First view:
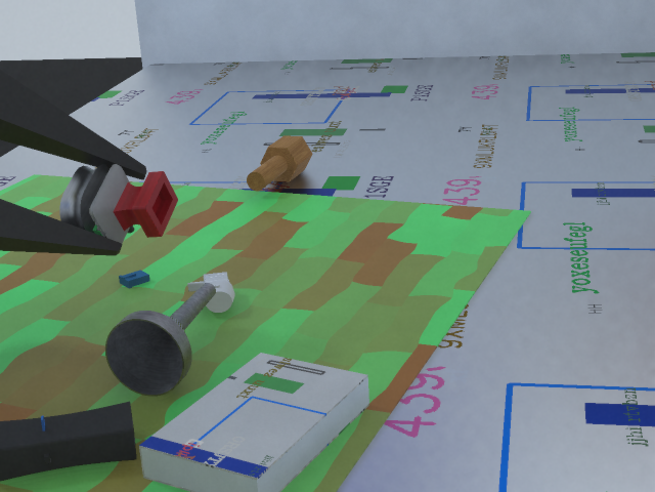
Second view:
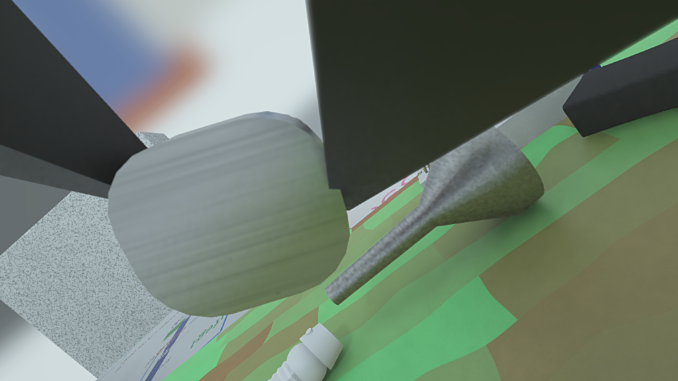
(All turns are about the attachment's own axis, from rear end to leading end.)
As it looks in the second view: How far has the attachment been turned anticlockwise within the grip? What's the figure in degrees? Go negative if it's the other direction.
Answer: 16

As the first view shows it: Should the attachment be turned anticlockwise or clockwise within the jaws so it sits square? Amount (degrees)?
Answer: Anticlockwise, 16°

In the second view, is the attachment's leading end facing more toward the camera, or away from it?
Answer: Away

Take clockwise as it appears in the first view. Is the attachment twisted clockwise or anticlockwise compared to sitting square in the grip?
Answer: Clockwise
